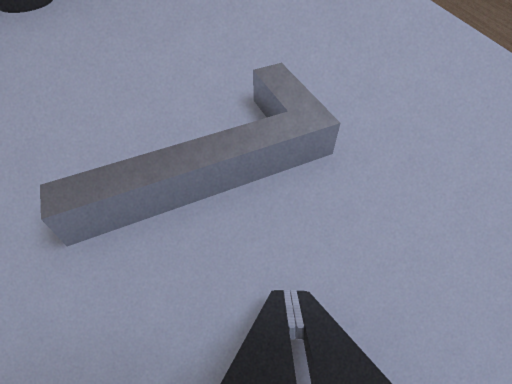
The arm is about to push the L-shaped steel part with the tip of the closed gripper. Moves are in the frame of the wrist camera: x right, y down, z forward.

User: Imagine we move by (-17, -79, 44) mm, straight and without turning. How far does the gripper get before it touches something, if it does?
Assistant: About 57 mm

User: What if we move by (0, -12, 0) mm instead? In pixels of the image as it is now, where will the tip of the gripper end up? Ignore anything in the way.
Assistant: (289, 259)
